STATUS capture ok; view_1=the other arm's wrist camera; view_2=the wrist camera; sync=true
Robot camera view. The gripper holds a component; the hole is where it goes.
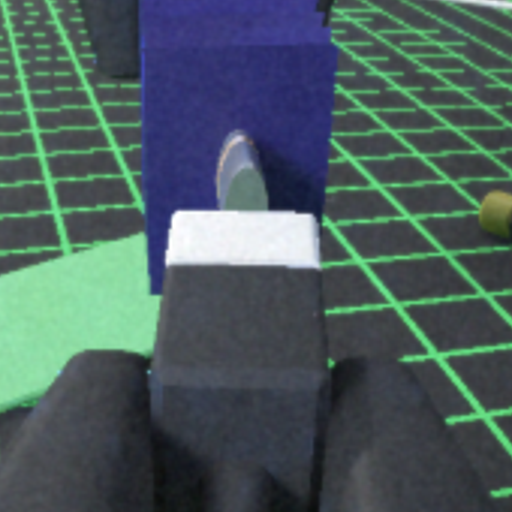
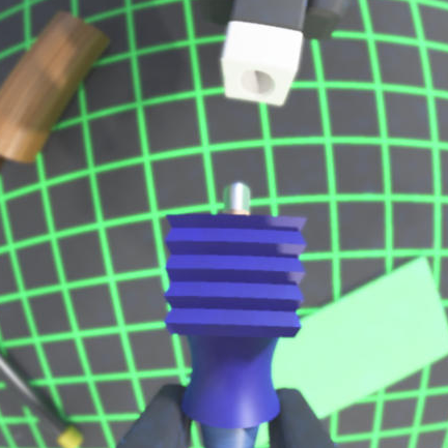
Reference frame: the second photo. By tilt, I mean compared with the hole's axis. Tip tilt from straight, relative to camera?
8° away from the camera.

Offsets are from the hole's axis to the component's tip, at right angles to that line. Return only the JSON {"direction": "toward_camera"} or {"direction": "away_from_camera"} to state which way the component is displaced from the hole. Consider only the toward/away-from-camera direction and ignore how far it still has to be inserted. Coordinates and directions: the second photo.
{"direction": "away_from_camera"}

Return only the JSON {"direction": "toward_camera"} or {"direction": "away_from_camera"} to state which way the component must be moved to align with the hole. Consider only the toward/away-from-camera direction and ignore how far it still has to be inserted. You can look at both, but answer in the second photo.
{"direction": "toward_camera"}

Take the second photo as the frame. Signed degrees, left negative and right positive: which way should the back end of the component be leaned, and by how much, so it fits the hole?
-8°

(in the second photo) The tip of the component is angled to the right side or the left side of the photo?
It is angled to the left side.
